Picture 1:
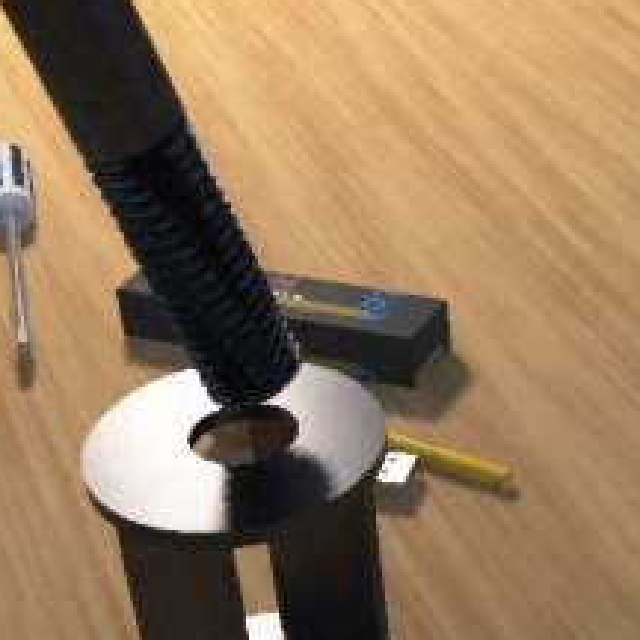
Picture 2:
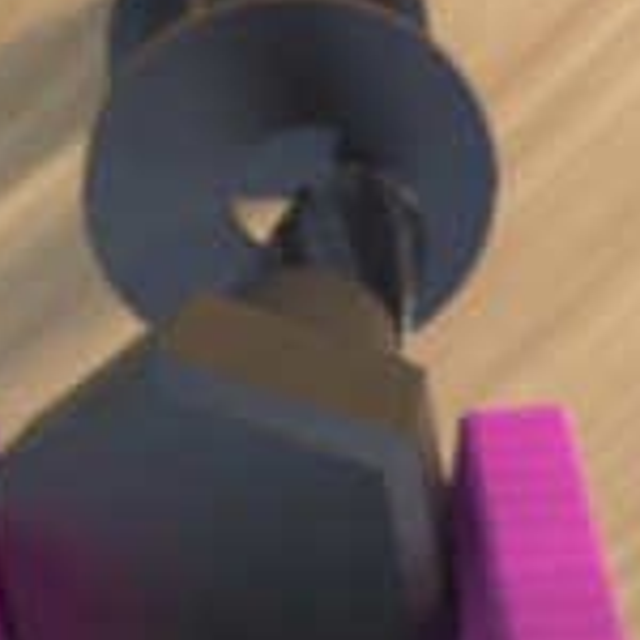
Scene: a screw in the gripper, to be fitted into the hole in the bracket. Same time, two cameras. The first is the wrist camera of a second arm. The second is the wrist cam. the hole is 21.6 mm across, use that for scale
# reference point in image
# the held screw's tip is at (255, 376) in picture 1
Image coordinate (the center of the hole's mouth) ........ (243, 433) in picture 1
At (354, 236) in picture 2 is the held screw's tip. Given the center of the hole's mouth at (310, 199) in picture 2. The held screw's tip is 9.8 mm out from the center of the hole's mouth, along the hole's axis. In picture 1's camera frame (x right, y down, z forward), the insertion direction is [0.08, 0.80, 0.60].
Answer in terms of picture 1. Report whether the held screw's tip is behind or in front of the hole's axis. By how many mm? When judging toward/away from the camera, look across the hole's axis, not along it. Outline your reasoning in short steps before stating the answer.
Picture 1: tip at (255, 376), hole at (243, 433)
Picture 2: tip at (354, 236), hole at (310, 199)
Let g be the gap along the axis, d the offset away from picture 1's camera, and s the offset to the right in picture 1
s ≈ 4.0 mm
In picture 1 it looks 10.1 mm out along the axis: 0.84 g + 0.54 d = 10.1
In picture 2 it looks 4.8 mm across the axis (right is positive): 0.93 d + 0.38 s = 4.8
Solving: g = 9.8 mm, d = 3.5 mm
So: behind, 3.5 mm
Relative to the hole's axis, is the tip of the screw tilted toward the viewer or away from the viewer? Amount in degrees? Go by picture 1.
away, 3°
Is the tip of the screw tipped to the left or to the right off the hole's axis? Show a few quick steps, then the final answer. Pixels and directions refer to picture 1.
Tip at (255, 376)
50 mm back along its center line: (143, 153)
If it were straight, that would be at (217, 126)
The difference has a component of 77.1 px to the left
At about 5.88 px/mm, that's 77.1 / 5.88 = 13.1 mm
Its rear end leans asin(13.1 / 50) = 15° that way, so its tip points to the right
So: right
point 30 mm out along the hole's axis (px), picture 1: (220, 293)
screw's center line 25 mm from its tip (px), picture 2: (335, 283)
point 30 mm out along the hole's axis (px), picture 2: (327, 294)
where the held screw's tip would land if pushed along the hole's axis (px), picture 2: (347, 207)
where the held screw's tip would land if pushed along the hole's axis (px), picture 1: (262, 419)
